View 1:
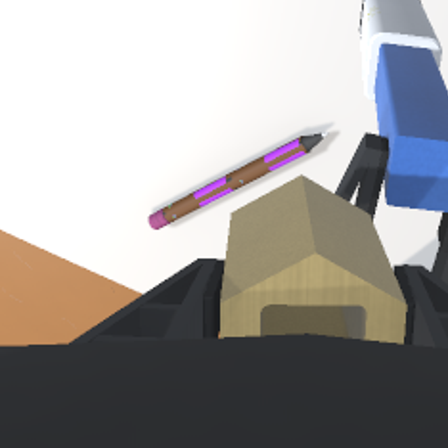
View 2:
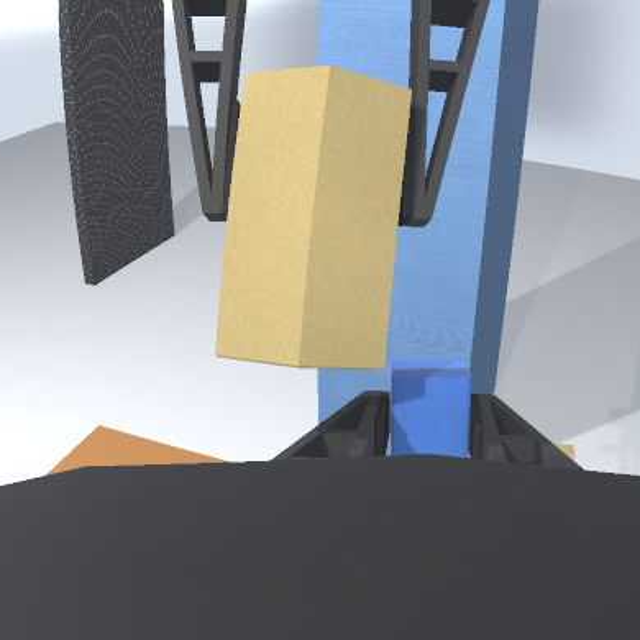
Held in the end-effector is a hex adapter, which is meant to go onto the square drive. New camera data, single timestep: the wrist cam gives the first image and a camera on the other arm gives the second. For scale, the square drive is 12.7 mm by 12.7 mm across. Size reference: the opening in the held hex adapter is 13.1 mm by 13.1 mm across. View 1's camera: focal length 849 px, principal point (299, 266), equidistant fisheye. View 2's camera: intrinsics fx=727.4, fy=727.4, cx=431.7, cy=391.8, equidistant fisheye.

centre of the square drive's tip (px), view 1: (427, 175)
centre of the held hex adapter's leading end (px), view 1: (299, 250)
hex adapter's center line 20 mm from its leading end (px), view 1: (305, 295)
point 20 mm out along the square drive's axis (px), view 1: (438, 225)
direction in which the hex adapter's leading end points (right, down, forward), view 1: [-0.04, -0.34, 0.94]
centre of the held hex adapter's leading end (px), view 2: (300, 359)
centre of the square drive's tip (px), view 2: (429, 368)
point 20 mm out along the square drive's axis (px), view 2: (432, 247)
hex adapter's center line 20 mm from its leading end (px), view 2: (313, 221)
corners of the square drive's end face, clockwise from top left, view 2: (389, 359), (462, 360), (472, 377), (392, 377)
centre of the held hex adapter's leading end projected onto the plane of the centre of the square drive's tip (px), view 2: (300, 390)
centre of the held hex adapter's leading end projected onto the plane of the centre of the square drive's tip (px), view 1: (301, 239)
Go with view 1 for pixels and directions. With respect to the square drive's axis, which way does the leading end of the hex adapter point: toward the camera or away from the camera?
away
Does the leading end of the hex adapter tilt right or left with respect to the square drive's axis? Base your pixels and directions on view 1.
left
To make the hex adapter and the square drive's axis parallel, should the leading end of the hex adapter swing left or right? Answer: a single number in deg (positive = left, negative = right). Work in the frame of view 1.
-5.9
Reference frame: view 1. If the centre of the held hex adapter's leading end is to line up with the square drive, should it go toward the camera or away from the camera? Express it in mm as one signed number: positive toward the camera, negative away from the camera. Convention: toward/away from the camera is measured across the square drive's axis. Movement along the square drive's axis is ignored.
11
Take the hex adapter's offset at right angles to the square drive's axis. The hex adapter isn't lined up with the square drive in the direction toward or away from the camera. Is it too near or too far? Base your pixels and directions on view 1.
Too far
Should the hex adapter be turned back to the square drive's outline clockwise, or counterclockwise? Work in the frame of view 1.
clockwise
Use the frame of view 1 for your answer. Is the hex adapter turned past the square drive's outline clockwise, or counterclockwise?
counterclockwise
